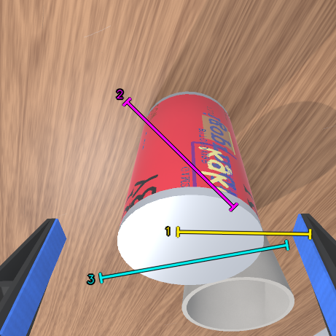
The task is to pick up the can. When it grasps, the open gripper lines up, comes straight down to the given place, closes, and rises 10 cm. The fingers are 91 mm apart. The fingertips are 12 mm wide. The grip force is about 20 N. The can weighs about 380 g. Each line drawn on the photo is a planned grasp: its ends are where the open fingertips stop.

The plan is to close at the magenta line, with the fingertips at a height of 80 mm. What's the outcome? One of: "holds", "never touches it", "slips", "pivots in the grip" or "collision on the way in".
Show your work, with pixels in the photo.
Open fingertips: (126, 101) and (233, 207)
Way in: a finger hits the can at (253, 247).
Answer: collision on the way in
